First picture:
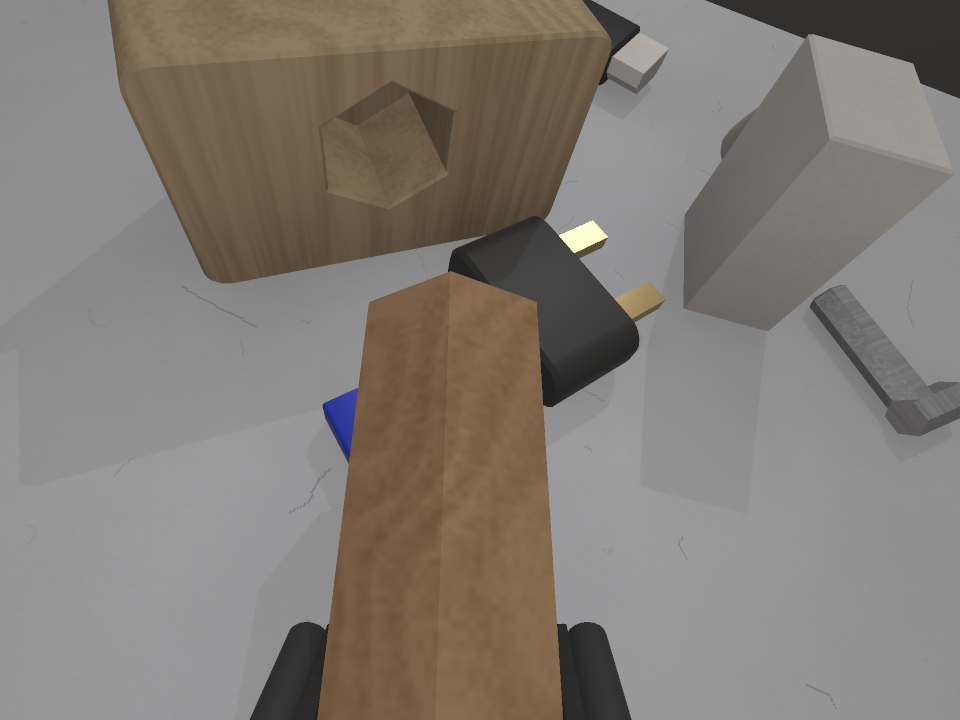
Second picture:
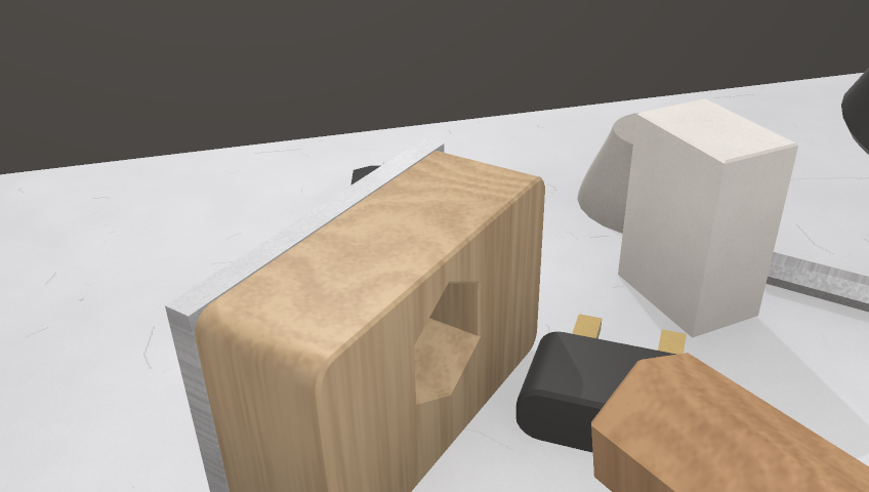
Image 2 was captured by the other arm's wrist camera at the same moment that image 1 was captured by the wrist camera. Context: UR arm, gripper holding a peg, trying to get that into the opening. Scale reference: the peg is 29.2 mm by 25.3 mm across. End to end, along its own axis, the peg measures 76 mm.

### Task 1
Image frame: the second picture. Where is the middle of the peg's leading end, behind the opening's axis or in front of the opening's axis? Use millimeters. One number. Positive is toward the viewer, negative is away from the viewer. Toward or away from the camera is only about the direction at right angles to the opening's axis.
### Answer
3
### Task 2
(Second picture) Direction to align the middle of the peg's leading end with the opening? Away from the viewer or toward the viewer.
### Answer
away
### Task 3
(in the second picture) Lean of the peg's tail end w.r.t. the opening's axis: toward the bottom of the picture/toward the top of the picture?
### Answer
down
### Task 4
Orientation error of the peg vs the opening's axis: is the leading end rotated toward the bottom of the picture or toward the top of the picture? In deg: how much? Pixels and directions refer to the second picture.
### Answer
up, 14.4°
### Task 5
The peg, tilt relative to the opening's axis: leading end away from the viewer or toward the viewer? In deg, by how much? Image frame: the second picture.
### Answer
away, 16.0°
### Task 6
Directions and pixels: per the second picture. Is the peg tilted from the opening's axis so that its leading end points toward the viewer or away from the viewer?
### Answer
away
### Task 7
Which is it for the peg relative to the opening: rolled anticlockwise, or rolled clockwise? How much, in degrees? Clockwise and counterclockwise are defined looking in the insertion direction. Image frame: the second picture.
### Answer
anticlockwise, 9.2°
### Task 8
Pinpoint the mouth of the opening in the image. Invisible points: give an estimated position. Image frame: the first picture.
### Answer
[390, 152]
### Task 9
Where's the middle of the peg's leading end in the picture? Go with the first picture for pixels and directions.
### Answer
[454, 323]
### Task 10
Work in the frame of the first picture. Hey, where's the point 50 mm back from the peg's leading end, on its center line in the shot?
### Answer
[445, 680]
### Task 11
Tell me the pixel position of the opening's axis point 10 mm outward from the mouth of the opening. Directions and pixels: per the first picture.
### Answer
[405, 188]
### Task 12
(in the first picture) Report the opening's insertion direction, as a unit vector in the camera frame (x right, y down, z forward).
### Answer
[-0.36, -0.84, 0.40]
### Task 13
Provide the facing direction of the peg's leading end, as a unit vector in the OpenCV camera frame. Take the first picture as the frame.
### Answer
[0.00, -0.87, 0.49]
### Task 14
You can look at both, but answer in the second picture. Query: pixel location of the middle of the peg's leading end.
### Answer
[637, 411]
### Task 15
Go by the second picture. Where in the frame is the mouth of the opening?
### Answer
[449, 341]
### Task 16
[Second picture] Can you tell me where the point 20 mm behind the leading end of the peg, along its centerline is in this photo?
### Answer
[726, 477]
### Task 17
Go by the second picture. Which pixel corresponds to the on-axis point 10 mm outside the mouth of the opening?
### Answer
[490, 356]
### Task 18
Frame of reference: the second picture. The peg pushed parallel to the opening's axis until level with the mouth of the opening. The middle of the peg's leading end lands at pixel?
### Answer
[444, 337]
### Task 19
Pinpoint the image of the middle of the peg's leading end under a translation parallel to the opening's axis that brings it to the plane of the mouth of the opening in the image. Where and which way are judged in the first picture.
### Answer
[380, 144]
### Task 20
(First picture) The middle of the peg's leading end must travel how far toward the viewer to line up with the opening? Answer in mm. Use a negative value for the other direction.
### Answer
-3
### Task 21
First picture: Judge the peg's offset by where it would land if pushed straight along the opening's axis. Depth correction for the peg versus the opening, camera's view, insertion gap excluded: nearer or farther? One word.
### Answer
farther
